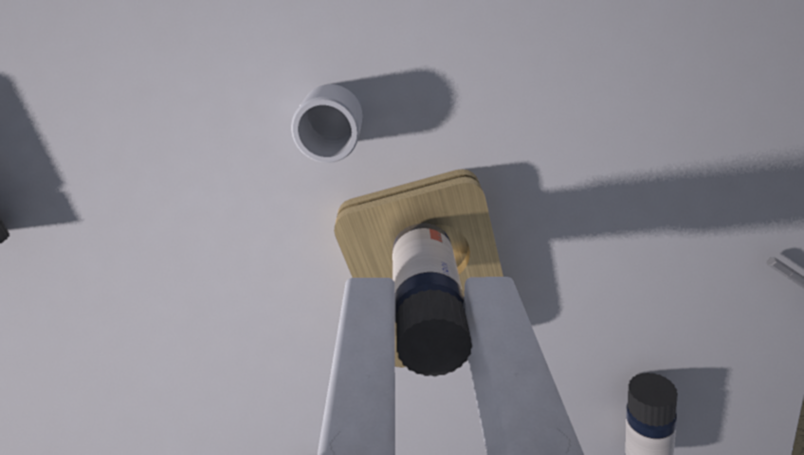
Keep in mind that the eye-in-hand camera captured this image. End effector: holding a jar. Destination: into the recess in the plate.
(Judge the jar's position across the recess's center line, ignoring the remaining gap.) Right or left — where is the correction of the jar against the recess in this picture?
Right

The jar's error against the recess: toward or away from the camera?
Toward

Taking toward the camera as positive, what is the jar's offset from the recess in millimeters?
4.9 mm

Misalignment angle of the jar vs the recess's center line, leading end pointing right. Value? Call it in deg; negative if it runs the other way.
-1

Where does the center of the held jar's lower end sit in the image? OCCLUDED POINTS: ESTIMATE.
(421, 246)

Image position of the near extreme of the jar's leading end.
(419, 225)

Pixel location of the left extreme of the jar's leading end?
(398, 249)

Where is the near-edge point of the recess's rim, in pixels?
(432, 224)

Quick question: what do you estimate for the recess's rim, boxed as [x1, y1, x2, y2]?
[401, 224, 469, 283]

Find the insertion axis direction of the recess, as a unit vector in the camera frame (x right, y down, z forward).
[-0.03, -0.48, 0.88]

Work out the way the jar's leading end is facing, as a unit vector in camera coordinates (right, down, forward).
[-0.04, -0.48, 0.88]

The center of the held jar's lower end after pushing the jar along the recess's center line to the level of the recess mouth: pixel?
(421, 244)

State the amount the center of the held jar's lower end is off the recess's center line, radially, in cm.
0.66 cm
